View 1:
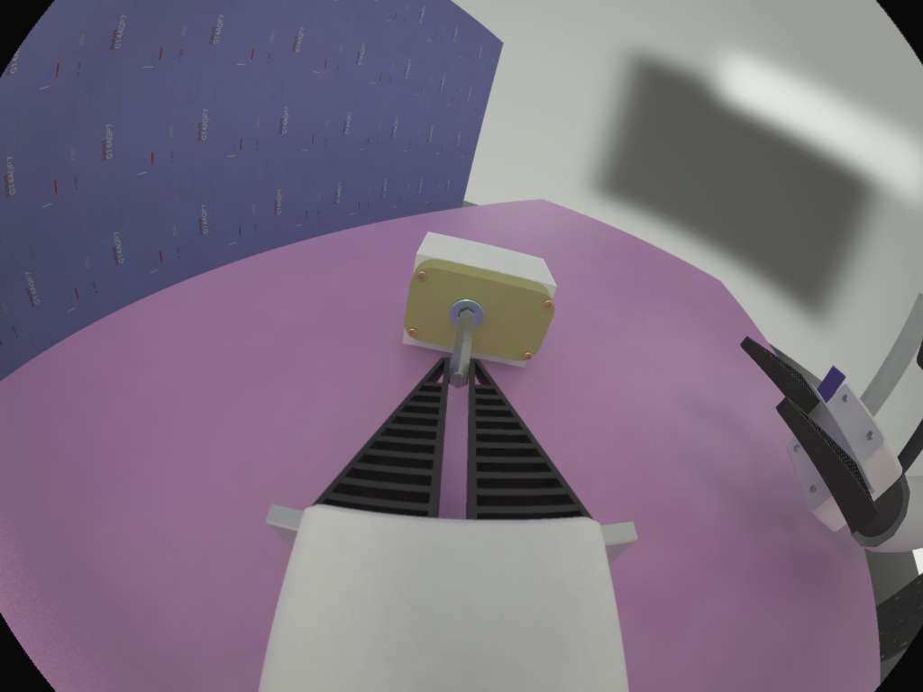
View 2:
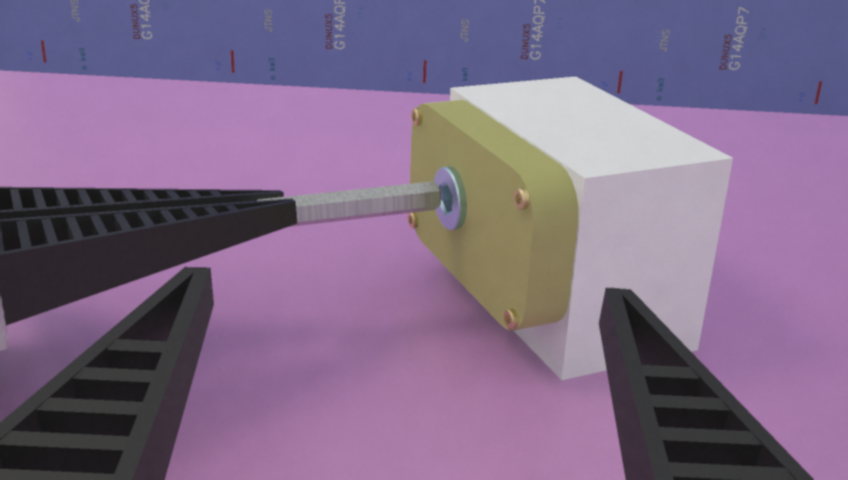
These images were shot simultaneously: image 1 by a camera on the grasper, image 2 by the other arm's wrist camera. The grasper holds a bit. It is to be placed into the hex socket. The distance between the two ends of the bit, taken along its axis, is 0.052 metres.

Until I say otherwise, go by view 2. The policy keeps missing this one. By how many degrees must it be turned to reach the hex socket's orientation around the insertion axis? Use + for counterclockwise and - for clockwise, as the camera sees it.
-10°

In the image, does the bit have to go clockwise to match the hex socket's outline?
Yes.

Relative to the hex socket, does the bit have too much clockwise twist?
No.

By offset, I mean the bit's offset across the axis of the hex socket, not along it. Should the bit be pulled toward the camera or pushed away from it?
pushed

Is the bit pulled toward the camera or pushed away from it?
pulled

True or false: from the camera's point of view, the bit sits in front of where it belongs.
True

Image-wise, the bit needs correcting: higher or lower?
Lower

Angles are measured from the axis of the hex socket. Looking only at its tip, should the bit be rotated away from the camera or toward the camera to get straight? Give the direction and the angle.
Away from the camera, 2°

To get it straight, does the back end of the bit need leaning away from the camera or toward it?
Toward the camera
